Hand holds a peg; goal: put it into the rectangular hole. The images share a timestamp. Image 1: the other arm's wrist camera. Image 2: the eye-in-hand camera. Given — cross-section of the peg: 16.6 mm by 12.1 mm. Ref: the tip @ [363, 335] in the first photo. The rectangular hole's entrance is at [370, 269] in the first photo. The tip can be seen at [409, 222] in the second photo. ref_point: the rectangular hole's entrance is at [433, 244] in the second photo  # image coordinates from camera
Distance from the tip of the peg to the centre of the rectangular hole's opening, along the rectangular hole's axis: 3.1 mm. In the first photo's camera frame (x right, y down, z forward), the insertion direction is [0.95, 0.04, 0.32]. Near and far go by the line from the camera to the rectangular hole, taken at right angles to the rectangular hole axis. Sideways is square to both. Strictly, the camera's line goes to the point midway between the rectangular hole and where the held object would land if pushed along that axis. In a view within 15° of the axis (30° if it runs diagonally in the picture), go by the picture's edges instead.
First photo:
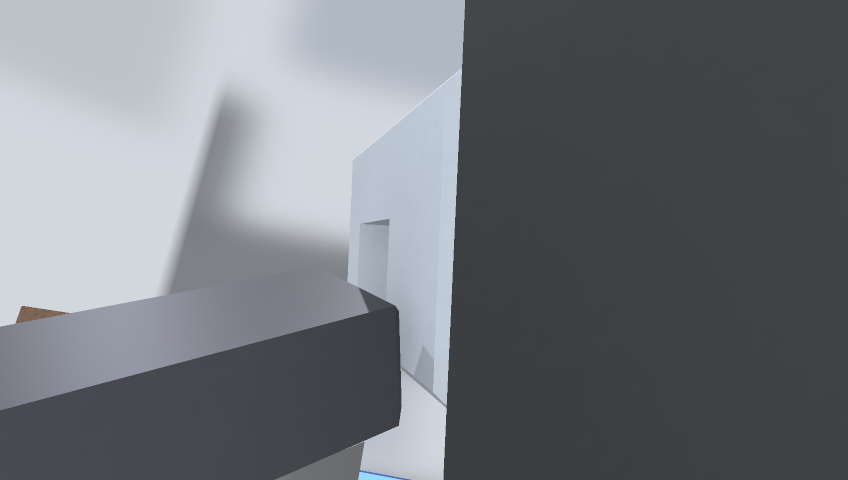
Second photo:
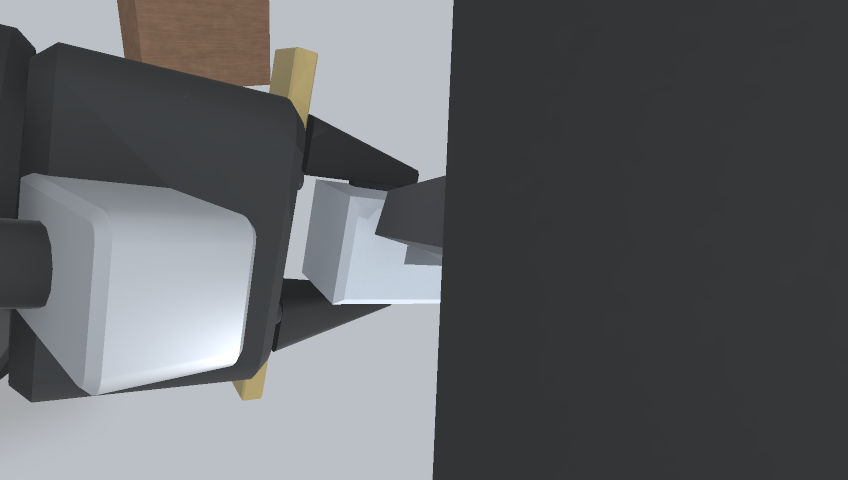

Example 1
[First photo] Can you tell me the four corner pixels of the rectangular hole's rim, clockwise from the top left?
[360, 223], [389, 218], [384, 327], [356, 309]

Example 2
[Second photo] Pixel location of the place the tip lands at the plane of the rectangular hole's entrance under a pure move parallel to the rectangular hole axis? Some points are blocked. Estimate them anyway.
[404, 219]

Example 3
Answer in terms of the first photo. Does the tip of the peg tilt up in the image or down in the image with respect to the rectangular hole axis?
up

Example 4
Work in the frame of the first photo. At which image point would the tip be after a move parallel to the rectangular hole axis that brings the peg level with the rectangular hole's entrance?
[390, 335]

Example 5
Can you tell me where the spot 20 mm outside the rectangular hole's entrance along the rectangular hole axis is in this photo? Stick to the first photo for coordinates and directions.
[204, 264]

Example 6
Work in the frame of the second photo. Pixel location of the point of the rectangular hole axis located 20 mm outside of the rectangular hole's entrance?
[473, 265]

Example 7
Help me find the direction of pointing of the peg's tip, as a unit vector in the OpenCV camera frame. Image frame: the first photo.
[0.80, -0.15, 0.58]

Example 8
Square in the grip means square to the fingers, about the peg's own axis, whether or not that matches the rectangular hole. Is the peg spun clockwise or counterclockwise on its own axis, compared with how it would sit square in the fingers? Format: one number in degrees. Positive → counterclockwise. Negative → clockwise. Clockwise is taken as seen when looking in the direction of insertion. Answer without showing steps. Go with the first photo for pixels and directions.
-15

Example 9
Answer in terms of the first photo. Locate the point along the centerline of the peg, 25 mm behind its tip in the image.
[82, 418]

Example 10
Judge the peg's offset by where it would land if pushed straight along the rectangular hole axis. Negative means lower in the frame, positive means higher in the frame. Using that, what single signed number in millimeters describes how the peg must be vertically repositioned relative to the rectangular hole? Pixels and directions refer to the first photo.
+7.7 mm

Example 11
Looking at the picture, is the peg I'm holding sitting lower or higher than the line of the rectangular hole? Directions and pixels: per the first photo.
lower

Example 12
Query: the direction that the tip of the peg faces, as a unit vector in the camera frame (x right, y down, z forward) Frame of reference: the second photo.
[-0.26, -0.04, 0.96]

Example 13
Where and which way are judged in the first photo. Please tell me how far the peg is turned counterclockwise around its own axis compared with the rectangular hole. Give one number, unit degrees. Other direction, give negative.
-11

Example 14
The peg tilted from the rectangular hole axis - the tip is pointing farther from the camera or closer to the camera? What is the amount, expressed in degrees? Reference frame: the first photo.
farther, 16°

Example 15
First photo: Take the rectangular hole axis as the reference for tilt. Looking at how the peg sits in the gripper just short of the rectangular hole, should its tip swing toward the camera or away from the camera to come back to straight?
Its tip should swing 16° toward the camera.

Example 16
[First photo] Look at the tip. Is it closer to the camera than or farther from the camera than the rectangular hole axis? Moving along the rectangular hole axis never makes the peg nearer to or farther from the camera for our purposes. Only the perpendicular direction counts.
closer

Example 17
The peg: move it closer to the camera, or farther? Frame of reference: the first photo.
Farther

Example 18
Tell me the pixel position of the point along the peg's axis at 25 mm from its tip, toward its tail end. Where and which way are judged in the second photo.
[435, 223]

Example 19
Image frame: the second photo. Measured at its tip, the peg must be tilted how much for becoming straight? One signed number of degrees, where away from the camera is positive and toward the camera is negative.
-20°

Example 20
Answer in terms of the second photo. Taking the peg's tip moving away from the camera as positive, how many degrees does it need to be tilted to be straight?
-20°
